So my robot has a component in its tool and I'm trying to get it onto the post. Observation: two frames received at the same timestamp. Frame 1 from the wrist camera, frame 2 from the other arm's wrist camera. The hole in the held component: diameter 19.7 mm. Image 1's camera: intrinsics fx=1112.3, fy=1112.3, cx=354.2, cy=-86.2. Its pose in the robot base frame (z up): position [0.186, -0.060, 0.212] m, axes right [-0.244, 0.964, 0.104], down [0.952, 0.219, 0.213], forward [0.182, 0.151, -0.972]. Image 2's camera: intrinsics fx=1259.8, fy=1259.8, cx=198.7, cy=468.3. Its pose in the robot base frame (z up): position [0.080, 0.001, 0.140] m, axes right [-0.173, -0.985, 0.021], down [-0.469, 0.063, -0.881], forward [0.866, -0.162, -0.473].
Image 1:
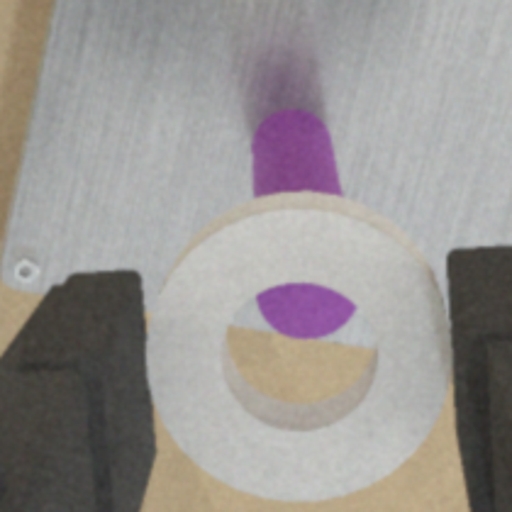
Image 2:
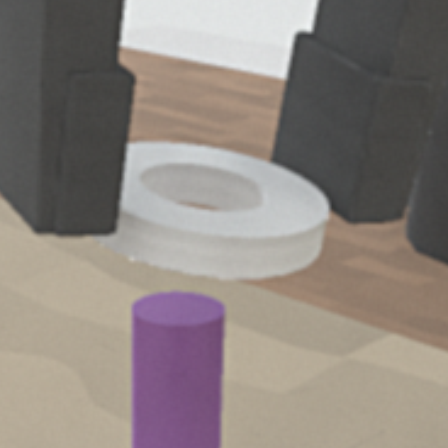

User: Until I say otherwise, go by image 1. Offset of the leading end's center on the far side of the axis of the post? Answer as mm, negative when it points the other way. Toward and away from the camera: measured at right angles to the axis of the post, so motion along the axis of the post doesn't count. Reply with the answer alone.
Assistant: -2.8
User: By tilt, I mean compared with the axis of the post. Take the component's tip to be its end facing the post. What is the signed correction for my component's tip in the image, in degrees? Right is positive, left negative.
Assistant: -5°
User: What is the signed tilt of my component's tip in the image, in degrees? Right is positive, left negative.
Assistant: 5°
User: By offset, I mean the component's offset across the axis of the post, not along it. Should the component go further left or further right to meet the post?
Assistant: right
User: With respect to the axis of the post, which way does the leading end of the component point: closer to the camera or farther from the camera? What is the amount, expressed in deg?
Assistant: 7° farther
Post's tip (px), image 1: [309, 292]
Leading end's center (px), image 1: [301, 332]
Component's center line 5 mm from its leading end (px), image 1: [299, 351]
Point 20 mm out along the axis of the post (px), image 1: [319, 377]
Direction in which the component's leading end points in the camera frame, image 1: [-0.01, -0.10, 0.99]
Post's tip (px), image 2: [178, 307]
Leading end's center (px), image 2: [197, 226]
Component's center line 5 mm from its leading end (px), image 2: [202, 195]
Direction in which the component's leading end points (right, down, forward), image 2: [-0.15, 0.84, 0.52]
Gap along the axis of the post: 14.0 mm
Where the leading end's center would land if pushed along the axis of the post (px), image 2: [195, 312]
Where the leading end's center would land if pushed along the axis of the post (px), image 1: [295, 276]
